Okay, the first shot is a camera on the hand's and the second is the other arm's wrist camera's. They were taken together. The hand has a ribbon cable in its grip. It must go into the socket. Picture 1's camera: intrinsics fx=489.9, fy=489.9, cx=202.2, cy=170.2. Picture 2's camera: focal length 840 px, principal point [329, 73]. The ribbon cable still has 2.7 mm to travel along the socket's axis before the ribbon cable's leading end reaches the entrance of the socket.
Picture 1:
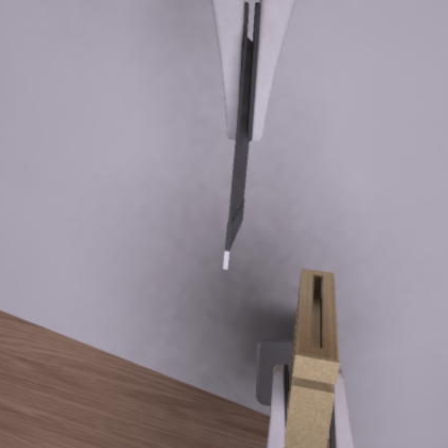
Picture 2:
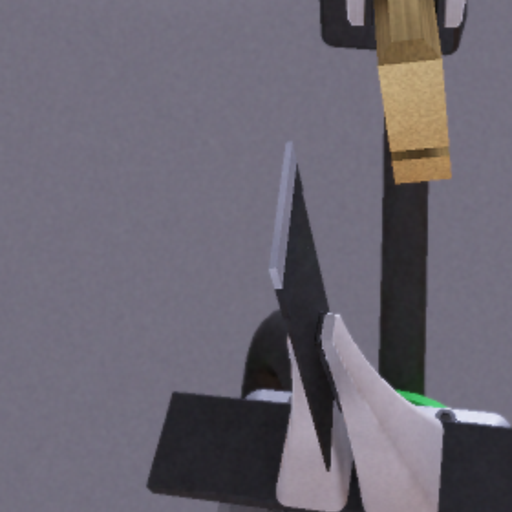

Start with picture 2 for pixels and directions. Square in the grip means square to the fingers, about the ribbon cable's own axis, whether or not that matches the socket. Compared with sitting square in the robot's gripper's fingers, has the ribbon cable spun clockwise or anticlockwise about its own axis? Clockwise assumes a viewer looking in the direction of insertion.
Clockwise
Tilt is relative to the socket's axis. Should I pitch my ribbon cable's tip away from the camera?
No.
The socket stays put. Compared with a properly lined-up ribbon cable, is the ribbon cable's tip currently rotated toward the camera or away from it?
The tip is rotated 8° away from the camera.
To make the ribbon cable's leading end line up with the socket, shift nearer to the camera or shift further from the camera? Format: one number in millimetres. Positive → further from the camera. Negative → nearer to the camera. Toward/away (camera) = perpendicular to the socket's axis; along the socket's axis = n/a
12
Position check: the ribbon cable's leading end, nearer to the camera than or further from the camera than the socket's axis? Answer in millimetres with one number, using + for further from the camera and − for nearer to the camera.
-12
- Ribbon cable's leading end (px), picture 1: [233, 250]
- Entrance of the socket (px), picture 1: [317, 306]
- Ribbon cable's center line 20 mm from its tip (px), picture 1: [240, 167]
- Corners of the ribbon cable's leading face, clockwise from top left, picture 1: [237, 234], [241, 235], [227, 269], [223, 268]
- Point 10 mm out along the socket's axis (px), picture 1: [323, 263]
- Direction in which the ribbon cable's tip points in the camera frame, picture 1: [-0.08, 0.98, 0.18]
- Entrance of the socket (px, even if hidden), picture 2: [415, 100]
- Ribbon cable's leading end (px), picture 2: [281, 199]
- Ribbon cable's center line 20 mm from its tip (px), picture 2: [305, 293]
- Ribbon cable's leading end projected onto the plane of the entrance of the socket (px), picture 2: [278, 187]
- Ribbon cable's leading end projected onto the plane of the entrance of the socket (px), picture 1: [232, 260]
